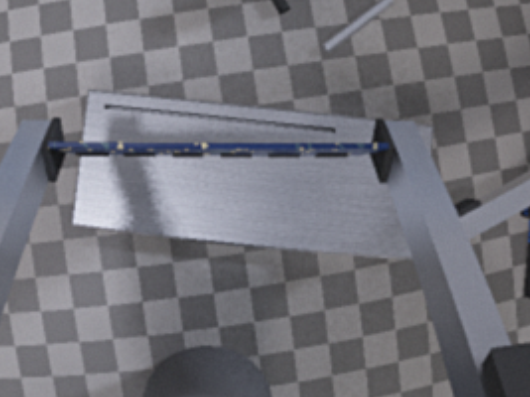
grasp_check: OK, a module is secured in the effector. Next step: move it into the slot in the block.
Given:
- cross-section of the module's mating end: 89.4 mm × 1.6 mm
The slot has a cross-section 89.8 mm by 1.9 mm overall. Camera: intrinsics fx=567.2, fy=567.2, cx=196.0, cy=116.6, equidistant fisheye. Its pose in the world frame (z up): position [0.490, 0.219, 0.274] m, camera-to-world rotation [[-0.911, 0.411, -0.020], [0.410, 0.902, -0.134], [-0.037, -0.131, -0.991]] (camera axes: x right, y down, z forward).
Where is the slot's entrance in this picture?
(219, 118)
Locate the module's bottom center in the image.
(217, 153)
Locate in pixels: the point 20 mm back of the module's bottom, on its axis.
(218, 149)
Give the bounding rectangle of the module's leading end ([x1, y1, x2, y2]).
[83, 149, 352, 156]
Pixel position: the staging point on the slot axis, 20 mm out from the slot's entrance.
(219, 110)
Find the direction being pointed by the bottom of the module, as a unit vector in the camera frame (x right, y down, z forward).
[0.04, 0.13, 0.99]
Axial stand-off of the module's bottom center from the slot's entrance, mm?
Can't tell exactly when looking along the axis: probably 25 to 47 mm. A look from the side would help.
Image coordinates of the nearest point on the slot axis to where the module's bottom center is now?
(220, 102)
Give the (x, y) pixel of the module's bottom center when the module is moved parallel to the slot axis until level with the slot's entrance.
(217, 160)
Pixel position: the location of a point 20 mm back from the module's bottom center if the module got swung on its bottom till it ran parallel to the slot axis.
(217, 148)
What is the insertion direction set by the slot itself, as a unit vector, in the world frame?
[0.00, 0.00, -1.00]
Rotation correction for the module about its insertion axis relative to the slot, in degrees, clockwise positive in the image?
+6
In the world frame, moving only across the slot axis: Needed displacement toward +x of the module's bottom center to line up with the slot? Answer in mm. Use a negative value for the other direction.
-7
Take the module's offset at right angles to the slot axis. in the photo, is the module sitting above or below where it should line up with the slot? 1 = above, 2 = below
2
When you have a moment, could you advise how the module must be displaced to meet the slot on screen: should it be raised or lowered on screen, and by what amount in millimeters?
Raised, 16 mm
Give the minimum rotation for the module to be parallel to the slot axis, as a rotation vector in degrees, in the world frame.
[0, 0, 0]
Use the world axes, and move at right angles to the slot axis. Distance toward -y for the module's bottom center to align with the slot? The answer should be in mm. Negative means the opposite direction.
14
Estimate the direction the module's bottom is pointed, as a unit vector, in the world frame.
[0.00, -0.01, -1.00]
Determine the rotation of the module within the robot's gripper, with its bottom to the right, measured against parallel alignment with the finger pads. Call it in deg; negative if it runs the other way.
0
